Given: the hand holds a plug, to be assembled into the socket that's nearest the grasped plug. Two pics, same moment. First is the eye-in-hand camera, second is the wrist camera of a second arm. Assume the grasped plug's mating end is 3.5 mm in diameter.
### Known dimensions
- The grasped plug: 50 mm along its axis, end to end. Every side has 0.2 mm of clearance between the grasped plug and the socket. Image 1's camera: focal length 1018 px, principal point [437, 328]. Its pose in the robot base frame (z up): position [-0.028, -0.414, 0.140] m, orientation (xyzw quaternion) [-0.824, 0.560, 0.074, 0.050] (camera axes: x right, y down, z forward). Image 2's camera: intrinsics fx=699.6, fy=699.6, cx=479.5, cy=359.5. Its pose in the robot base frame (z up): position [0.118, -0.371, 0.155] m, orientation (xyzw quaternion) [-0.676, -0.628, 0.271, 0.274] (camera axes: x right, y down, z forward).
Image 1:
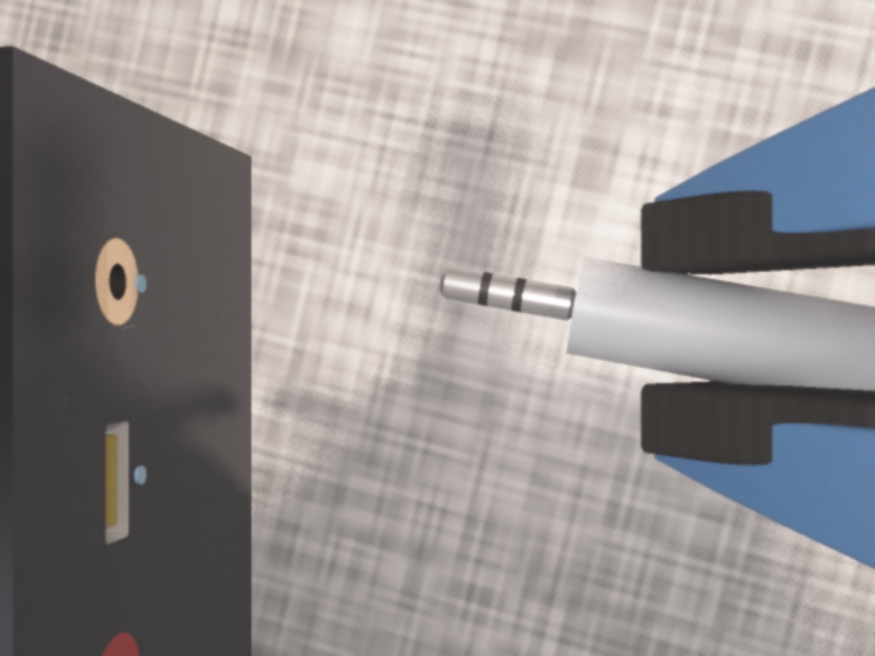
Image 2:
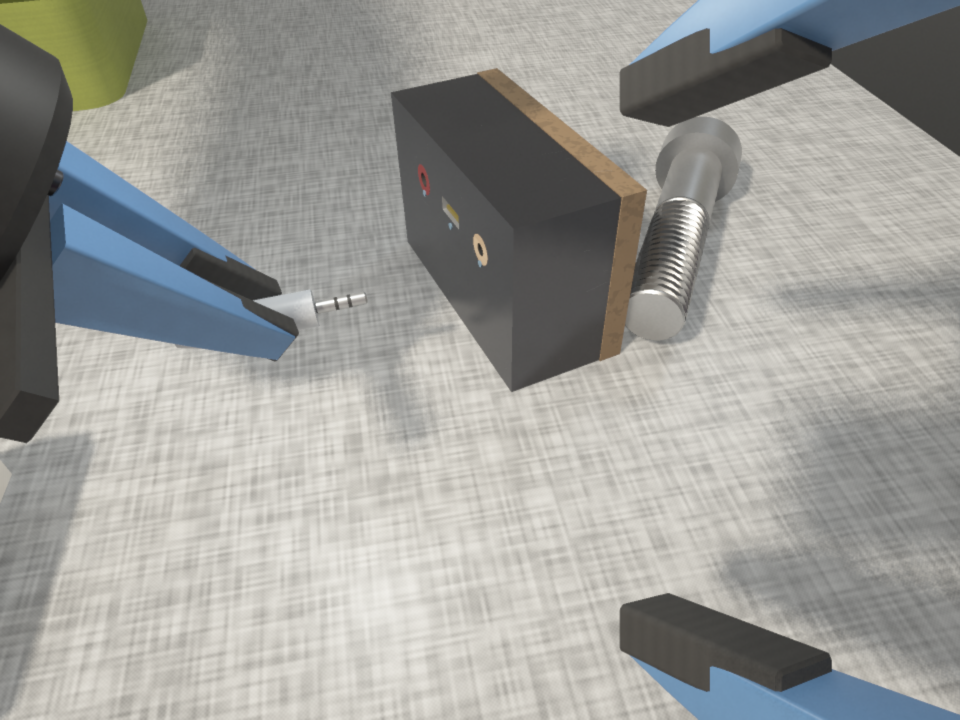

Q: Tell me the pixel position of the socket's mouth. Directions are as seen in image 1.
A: [117, 281]

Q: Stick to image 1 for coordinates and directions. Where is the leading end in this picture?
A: [442, 281]

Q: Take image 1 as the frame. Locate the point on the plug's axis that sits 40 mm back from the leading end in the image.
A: [837, 352]

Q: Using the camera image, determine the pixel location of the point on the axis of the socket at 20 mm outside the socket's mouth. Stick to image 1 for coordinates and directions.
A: [299, 280]

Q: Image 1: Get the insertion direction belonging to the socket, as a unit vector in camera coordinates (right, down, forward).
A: [-0.98, 0.00, 0.18]

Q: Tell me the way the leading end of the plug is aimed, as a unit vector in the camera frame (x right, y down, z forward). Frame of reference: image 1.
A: [-0.97, -0.18, 0.15]

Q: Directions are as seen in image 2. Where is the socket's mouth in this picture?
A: [480, 249]

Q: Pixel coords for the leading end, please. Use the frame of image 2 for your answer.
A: [366, 297]

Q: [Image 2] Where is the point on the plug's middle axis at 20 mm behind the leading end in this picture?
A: [292, 312]

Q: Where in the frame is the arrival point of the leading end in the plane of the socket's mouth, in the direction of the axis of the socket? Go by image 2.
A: [480, 263]

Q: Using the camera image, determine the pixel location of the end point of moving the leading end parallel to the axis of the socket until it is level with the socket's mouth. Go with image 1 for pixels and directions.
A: [138, 283]

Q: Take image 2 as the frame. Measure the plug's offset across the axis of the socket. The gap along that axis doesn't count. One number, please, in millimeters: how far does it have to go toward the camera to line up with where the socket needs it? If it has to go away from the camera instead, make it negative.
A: +2.9 mm

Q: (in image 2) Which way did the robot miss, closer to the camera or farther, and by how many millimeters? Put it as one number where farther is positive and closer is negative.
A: +2.9 mm

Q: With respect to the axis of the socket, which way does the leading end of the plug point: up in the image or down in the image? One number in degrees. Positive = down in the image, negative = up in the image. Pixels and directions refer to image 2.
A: 5

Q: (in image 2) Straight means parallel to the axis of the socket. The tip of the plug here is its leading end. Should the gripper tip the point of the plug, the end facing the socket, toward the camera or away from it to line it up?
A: Away from it

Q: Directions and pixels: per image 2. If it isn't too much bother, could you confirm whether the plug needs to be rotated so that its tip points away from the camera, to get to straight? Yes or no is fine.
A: Yes

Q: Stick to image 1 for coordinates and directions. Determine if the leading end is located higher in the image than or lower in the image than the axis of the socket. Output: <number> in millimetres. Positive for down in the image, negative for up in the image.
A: 0.2
